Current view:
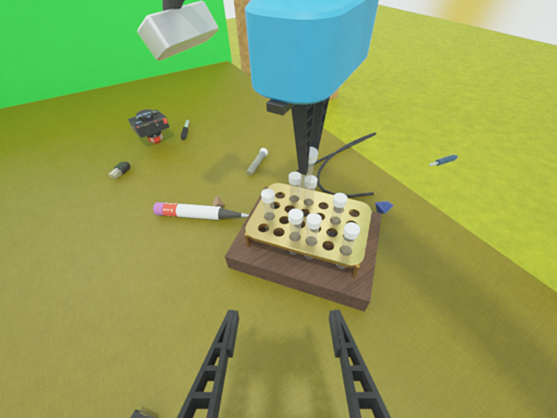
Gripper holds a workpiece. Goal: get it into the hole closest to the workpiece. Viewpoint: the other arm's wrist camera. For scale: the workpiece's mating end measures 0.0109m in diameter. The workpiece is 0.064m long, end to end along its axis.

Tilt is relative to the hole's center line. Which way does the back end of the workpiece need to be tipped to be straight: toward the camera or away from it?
The back end needs to be tipped away from the camera.
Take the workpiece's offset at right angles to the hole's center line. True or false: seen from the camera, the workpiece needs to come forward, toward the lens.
True
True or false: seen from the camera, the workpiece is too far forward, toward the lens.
False
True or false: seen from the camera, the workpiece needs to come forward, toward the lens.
True
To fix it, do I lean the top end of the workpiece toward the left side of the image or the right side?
Left side
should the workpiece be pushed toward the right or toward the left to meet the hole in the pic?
toward the right
